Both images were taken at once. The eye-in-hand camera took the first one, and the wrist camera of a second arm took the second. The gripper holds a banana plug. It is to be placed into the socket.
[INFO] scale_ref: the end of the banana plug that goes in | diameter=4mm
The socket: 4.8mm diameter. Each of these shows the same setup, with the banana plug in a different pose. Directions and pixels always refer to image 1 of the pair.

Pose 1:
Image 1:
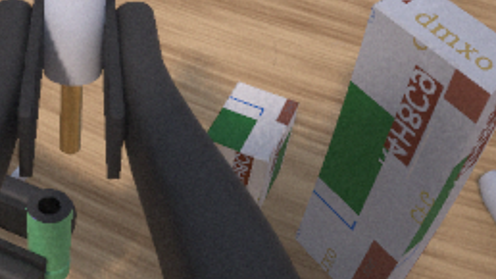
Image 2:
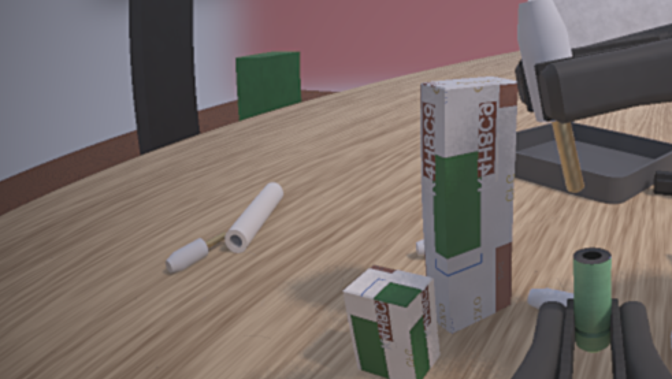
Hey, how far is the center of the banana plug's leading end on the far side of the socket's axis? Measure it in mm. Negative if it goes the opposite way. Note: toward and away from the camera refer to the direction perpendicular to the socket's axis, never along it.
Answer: +2.1

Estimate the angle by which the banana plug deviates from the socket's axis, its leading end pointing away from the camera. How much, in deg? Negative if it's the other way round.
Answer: -11

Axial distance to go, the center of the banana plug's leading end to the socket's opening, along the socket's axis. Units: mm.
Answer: 15.3 mm

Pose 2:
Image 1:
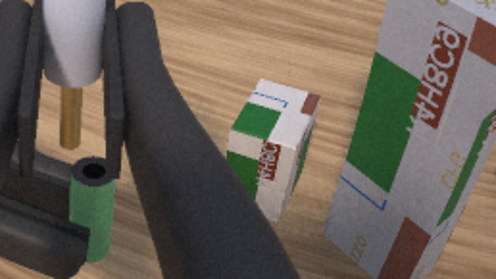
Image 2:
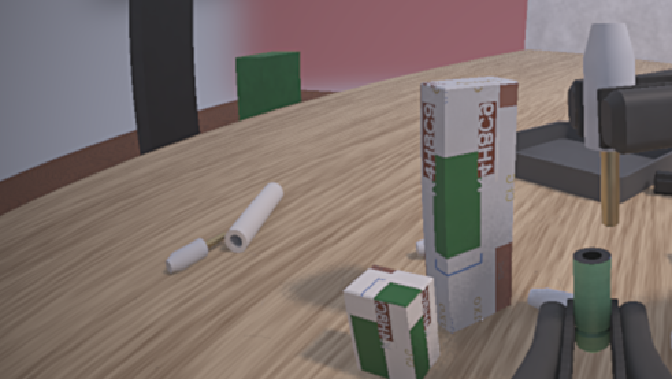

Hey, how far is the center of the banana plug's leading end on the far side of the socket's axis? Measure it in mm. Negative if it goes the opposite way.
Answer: -2.6

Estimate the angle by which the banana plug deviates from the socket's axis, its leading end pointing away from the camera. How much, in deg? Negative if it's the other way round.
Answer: -1

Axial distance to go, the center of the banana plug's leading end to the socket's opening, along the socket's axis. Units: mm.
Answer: 9.3 mm

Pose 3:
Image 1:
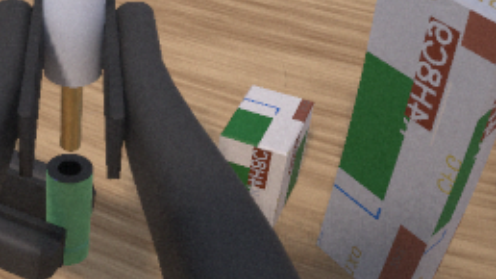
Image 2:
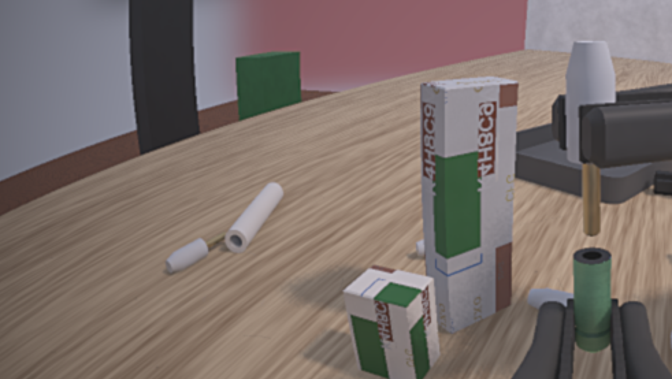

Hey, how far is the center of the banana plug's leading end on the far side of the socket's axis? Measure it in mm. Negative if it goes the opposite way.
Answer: 0.0

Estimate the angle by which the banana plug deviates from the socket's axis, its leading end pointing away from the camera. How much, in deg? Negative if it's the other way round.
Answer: 0

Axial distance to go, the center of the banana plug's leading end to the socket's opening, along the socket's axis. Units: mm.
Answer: 5.6 mm
